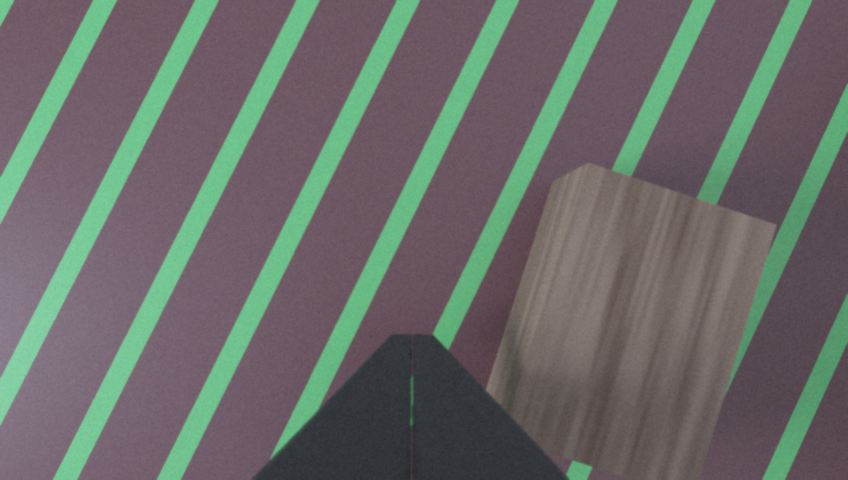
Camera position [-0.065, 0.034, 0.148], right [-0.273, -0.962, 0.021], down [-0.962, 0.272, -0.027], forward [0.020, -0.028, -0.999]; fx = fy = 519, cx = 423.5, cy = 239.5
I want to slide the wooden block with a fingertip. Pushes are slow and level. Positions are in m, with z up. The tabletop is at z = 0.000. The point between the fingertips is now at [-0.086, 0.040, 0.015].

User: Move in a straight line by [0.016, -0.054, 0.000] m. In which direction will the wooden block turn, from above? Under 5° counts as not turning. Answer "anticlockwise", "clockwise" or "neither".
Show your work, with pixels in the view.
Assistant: The push goes from [412, 341] to [597, 221].
In the view, it goes mostly right.
The center of mass is at [614, 321].
The push's line passes above the center of mass.
Pushing right, above the center of mass, turns it clockwise.
Answer: clockwise
